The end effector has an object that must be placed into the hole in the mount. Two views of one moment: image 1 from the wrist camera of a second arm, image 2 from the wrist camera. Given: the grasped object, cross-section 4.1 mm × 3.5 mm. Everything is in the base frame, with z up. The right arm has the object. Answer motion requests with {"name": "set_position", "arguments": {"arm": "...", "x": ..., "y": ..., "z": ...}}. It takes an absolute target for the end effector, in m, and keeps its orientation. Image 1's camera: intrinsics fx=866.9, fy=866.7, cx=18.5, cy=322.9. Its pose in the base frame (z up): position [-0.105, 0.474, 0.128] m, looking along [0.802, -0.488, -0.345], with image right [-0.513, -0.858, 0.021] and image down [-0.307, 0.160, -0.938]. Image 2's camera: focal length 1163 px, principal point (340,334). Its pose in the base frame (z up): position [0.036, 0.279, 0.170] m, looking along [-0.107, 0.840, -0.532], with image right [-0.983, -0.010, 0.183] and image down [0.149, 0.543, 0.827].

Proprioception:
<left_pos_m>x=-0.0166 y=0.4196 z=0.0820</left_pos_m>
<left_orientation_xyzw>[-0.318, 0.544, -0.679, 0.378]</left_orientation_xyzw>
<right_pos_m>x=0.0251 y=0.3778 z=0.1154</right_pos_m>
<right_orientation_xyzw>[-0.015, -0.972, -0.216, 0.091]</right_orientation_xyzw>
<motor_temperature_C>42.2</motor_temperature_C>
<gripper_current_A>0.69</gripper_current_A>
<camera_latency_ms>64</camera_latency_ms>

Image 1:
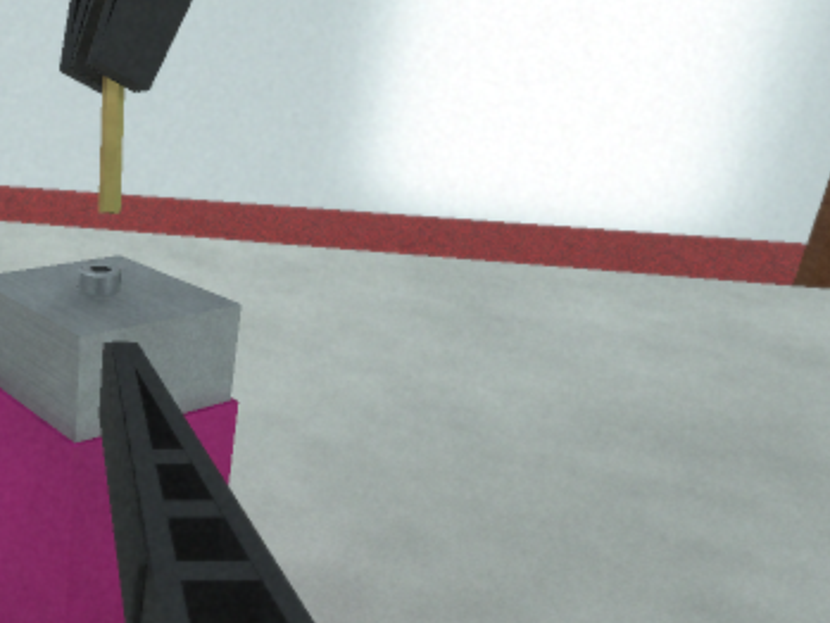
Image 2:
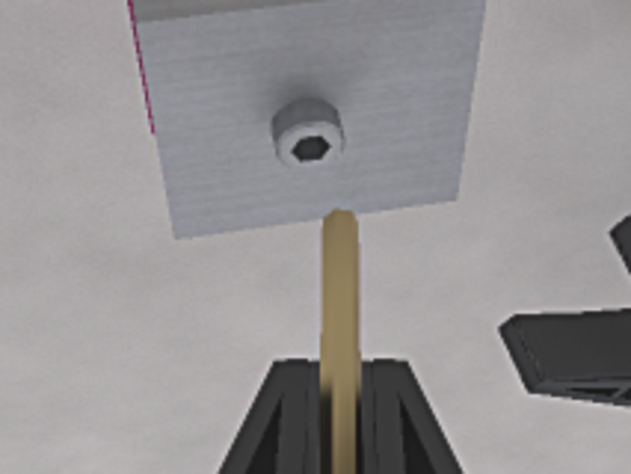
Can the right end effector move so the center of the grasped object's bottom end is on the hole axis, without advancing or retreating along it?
{"name": "set_position", "arguments": {"arm": "right", "x": 0.0265, "y": 0.3782, "z": 0.1154}}
